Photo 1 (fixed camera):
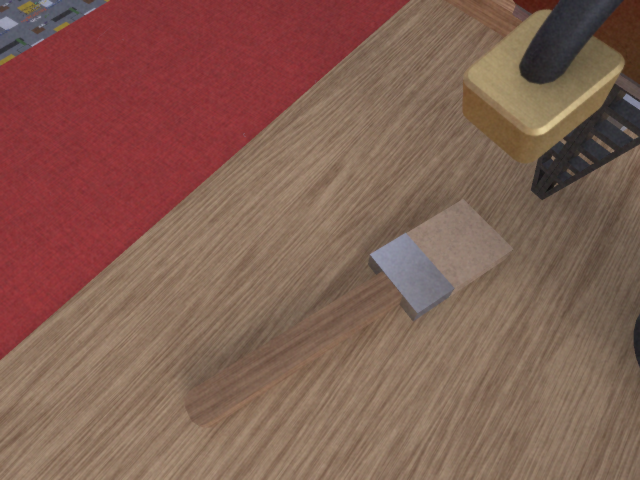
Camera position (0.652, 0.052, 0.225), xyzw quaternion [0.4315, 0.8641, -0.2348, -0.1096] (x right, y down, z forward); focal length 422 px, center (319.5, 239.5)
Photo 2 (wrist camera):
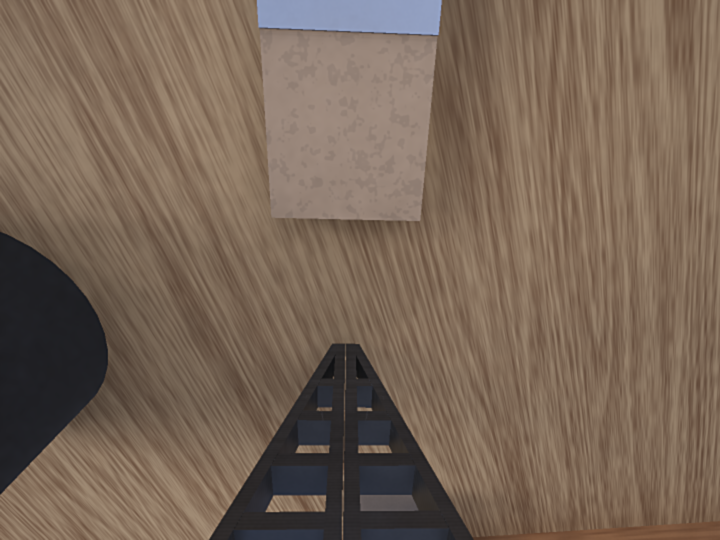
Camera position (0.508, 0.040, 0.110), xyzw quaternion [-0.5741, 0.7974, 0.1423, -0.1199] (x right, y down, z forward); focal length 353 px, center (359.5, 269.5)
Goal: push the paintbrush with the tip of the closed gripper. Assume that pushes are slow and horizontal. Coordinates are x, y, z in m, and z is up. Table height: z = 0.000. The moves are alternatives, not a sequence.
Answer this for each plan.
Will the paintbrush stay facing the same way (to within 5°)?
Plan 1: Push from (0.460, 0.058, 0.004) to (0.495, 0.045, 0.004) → Yes
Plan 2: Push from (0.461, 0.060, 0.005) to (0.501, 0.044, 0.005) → Yes
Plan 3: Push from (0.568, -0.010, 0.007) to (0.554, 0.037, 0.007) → Yes
